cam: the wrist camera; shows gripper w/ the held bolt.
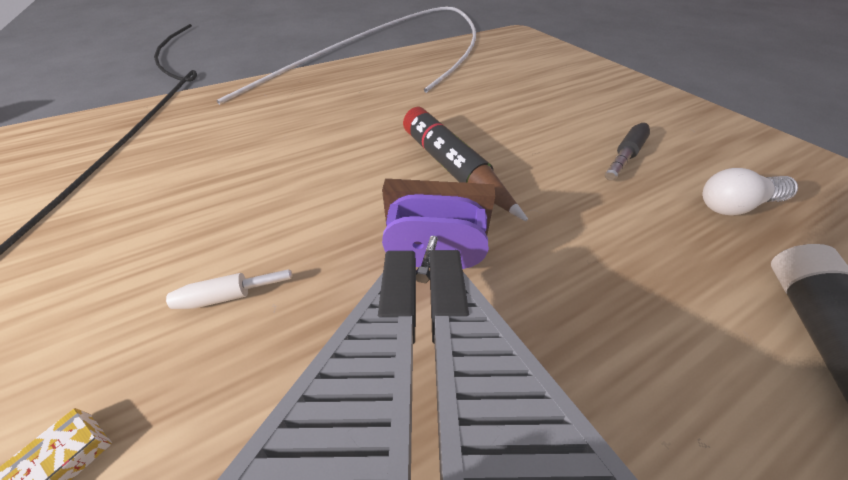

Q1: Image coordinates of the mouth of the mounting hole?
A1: (418, 245)

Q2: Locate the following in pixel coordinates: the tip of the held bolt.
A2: (434, 238)

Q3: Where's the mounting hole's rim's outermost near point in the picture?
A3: (418, 241)

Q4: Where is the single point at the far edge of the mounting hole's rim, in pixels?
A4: (417, 248)

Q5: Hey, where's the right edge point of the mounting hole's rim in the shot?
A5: (423, 245)

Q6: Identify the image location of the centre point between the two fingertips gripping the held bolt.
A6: (422, 264)

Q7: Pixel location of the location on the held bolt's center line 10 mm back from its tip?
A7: (428, 257)

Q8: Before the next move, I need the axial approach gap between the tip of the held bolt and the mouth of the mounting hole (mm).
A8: 1 mm

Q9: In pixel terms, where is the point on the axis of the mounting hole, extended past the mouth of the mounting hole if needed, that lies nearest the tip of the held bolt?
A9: (417, 247)

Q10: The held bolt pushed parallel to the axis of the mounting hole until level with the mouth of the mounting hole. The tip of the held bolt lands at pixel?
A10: (434, 235)

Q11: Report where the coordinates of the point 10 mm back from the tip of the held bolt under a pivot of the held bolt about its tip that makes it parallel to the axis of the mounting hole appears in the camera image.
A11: (432, 260)

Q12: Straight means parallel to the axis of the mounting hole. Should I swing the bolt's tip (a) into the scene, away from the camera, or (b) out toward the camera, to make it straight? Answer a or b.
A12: b

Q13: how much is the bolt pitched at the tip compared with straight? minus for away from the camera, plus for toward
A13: -6°

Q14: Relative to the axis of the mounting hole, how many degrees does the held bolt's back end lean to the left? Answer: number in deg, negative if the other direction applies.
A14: 8

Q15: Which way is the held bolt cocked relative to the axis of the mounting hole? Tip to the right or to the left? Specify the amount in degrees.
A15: Right, 8°

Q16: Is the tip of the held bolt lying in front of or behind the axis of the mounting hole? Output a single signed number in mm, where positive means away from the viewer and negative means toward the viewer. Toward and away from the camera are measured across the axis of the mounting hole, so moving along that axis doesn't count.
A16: -6
